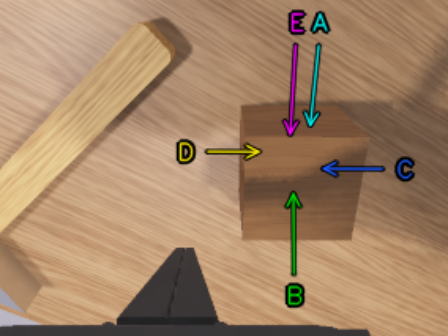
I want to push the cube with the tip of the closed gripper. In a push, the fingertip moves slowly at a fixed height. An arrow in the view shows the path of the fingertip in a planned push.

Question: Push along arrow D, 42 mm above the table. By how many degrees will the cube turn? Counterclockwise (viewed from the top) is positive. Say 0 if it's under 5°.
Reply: -8
